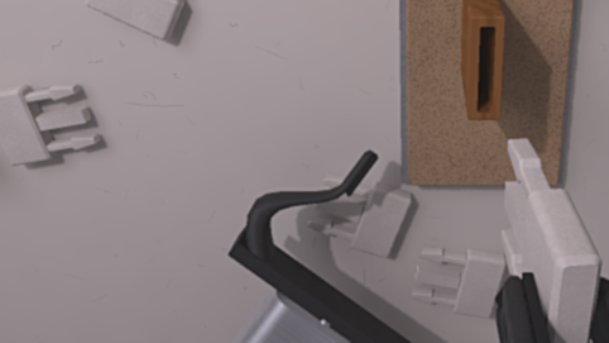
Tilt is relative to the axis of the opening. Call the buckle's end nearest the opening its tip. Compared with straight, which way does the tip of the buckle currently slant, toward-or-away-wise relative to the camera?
Toward the camera

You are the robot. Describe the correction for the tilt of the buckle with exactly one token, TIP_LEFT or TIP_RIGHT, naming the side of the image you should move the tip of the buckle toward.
TIP_RIGHT

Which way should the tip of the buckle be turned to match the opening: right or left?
Right
